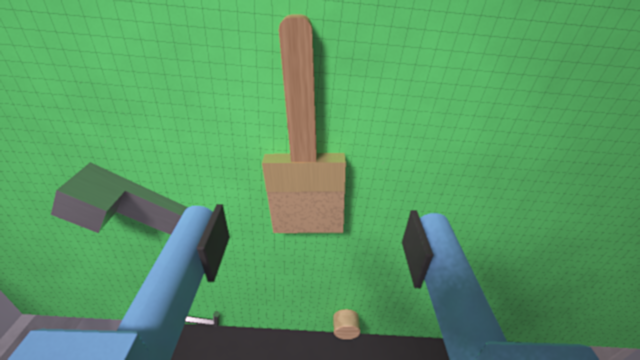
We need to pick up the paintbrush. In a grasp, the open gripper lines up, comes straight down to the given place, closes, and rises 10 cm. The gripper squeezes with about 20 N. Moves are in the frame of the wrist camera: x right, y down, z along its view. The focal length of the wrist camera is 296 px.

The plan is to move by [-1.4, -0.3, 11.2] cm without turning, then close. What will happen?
The fingers miss it, and close on air.

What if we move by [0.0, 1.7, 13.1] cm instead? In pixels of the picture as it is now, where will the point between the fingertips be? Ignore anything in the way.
[318, 220]

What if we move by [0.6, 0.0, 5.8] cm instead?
[328, 208]

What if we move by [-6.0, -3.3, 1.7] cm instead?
[175, 140]

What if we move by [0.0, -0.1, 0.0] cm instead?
[316, 221]
